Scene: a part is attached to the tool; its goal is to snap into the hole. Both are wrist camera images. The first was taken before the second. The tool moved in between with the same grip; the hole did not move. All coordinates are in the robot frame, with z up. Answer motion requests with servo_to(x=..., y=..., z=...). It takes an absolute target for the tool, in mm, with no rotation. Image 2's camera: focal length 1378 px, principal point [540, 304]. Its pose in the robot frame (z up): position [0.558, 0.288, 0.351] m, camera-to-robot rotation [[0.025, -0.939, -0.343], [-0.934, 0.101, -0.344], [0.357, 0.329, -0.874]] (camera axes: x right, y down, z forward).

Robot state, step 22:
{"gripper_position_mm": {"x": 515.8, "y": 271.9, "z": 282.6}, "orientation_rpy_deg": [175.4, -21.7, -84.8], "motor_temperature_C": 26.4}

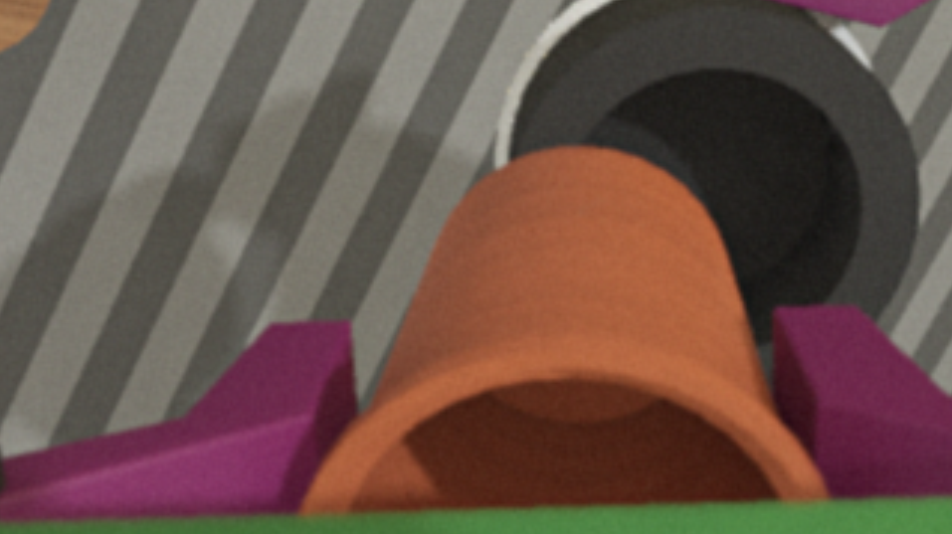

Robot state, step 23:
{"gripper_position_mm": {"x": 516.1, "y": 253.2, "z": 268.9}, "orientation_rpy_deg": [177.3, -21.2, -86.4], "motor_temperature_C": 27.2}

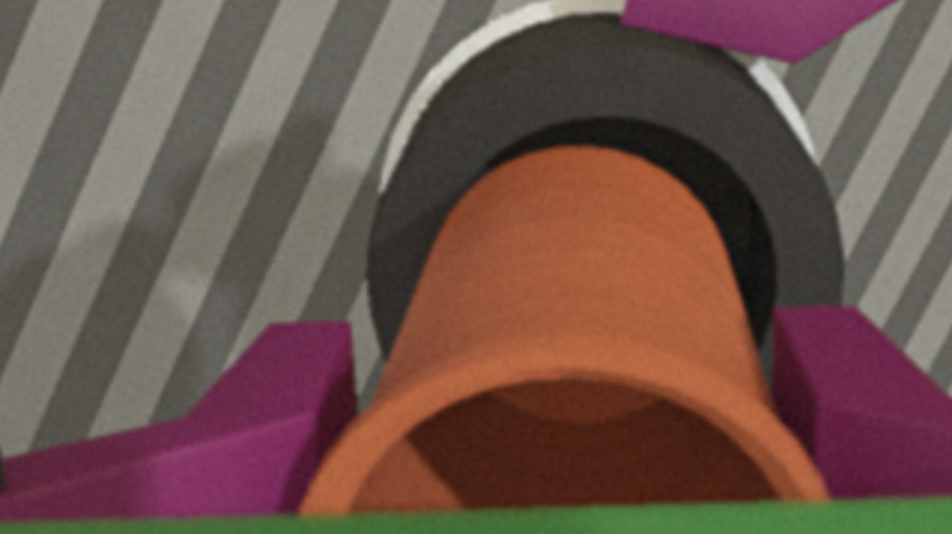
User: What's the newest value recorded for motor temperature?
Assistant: 27.2 C

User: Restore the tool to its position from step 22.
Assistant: servo_to(x=515.8, y=271.9, z=282.6)
